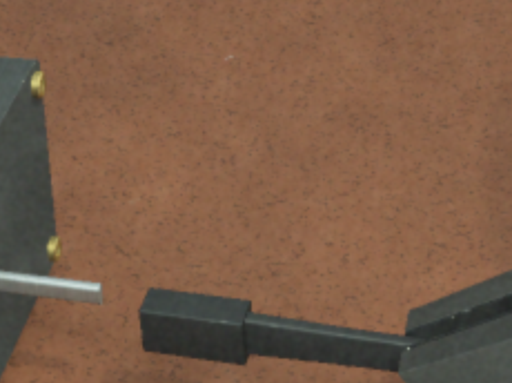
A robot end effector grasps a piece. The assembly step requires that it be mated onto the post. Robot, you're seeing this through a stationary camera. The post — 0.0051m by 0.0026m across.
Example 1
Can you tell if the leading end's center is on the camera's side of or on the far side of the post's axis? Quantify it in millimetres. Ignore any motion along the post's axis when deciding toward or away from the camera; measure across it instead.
camera's side, 5.2 mm

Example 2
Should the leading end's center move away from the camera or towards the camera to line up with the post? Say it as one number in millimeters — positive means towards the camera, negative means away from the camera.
-5.2

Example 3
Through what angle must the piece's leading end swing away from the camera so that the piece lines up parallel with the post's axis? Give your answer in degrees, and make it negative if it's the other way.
-3

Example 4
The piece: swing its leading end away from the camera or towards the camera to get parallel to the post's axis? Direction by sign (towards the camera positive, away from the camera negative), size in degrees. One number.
3

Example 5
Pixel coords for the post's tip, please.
(101,294)

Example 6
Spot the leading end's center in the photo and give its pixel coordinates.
(146,319)

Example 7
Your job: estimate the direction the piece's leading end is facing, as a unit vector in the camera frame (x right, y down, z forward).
[-0.90, -0.05, 0.44]

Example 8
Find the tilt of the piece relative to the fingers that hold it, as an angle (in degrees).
31°

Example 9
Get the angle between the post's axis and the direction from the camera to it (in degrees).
76°

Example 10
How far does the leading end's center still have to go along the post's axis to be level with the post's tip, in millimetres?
11.5 mm

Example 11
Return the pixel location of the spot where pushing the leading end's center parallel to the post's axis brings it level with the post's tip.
(93,311)

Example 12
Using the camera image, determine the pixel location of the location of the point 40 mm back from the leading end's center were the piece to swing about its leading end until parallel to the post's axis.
(339,345)
